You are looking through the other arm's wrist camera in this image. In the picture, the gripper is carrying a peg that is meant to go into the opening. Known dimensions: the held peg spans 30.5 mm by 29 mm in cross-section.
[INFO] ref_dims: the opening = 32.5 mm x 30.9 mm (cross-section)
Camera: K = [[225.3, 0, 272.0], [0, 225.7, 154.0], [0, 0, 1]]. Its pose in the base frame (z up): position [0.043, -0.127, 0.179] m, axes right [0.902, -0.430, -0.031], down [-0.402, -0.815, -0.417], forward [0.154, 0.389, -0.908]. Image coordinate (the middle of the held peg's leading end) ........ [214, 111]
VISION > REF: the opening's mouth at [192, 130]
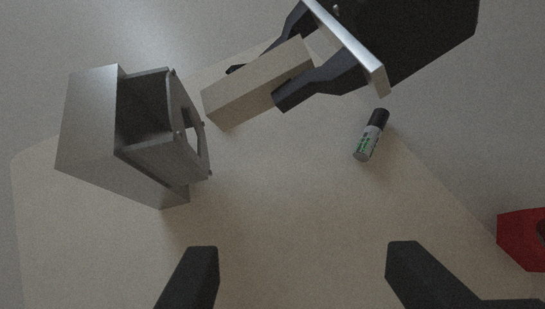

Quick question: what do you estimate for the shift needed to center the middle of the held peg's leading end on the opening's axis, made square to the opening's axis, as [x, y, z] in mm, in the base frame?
[-3.3, -17.0, 9.1]
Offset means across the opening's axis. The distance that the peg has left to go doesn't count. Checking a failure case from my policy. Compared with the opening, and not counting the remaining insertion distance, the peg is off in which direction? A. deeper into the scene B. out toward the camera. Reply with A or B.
A
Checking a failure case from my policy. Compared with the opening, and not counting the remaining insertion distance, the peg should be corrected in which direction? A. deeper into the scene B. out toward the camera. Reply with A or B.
B
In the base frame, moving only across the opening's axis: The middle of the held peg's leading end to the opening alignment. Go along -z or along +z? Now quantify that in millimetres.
9 mm +z
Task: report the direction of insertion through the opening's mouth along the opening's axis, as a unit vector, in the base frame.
[-0.98, 0.19, 0.00]
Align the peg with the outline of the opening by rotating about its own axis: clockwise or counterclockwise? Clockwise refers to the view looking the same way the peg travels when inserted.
counterclockwise
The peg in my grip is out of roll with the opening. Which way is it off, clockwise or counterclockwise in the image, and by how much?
Clockwise, by 13°.
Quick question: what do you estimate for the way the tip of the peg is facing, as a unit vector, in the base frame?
[-0.91, 0.16, -0.37]
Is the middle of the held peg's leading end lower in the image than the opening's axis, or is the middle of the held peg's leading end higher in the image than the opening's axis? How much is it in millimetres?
8 mm higher
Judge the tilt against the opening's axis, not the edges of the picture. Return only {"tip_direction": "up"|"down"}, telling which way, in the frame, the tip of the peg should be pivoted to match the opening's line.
{"tip_direction": "up"}
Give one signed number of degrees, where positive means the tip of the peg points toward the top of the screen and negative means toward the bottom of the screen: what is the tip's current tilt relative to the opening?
-14
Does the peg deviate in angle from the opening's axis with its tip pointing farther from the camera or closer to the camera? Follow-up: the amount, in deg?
17° farther
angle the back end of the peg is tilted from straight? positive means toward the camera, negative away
+17°
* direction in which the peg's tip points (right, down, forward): [-0.88, 0.39, 0.26]
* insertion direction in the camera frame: [-0.97, 0.24, -0.08]
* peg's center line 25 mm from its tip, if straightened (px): [250, 103]
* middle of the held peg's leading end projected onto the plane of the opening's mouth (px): [194, 115]
